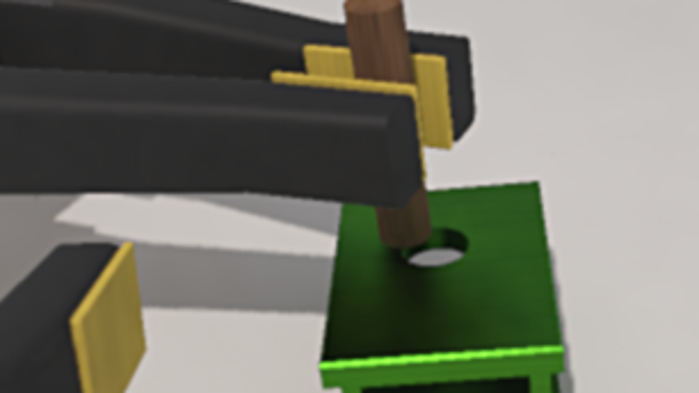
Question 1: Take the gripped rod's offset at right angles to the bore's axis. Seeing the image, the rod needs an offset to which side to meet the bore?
The right
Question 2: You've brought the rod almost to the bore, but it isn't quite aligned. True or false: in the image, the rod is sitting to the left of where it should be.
True
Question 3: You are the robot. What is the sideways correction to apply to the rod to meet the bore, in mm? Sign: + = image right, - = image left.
+5 mm
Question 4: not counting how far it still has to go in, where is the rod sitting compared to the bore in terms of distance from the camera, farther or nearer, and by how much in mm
farther, 3 mm
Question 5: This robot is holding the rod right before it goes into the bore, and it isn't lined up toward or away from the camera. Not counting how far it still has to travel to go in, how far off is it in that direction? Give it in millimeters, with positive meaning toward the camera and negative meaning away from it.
-3 mm
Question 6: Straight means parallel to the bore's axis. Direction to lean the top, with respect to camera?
Away from the camera.
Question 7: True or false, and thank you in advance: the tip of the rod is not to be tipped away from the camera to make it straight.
True
